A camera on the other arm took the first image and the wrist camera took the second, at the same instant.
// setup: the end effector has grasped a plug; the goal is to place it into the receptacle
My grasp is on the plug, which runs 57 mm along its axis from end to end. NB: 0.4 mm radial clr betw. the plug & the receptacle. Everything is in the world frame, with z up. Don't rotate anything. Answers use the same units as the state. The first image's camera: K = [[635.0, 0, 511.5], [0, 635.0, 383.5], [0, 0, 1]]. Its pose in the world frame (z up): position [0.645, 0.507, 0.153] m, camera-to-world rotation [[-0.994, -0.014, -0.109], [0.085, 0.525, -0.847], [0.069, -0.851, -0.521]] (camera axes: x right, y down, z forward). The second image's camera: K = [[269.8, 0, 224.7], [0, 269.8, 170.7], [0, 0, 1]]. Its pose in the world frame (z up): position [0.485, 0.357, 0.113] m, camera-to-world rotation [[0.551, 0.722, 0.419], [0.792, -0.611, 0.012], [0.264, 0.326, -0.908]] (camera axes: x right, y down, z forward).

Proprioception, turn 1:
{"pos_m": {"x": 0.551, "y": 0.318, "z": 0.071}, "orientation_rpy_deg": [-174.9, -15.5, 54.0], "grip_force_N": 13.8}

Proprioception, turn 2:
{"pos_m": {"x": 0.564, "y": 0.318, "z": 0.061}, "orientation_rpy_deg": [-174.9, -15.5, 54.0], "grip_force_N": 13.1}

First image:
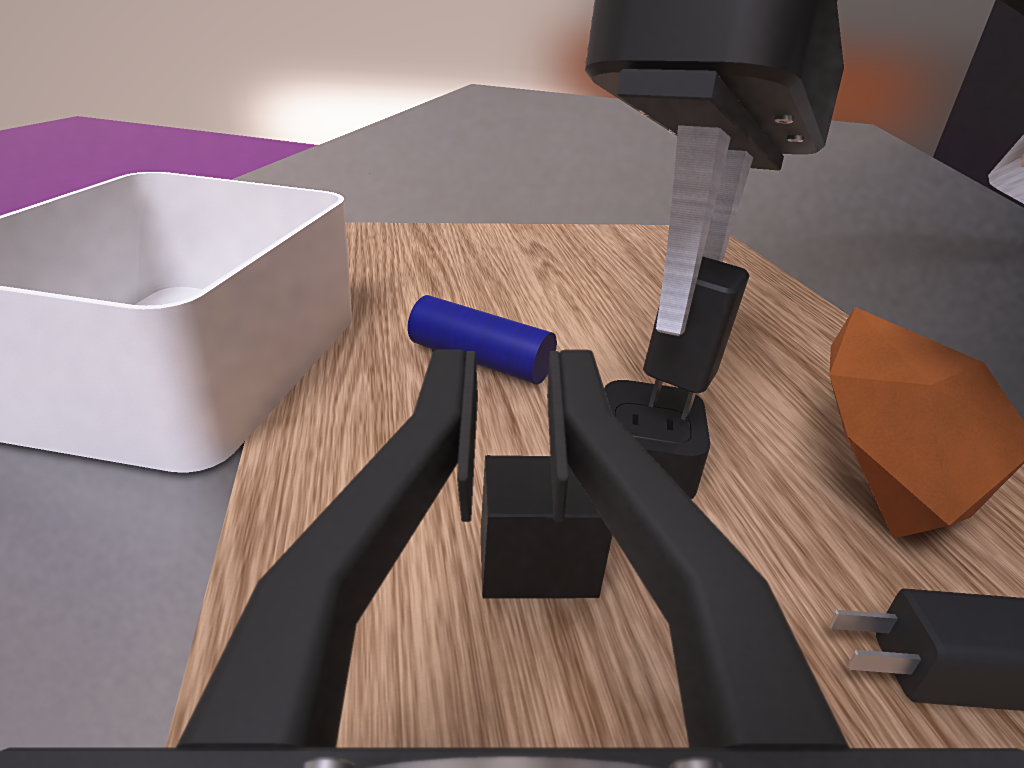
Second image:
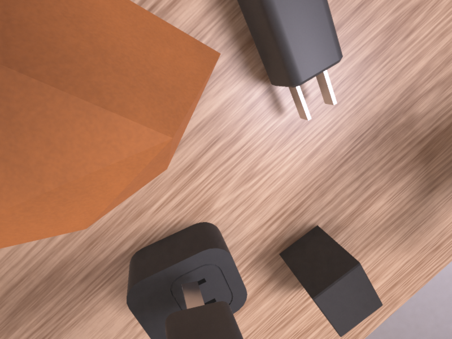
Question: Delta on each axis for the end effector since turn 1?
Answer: {"x": 0.013, "y": 0.000, "z": -0.010}
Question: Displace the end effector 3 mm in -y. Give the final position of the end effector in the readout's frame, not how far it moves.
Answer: {"x": 0.564, "y": 0.315, "z": 0.061}
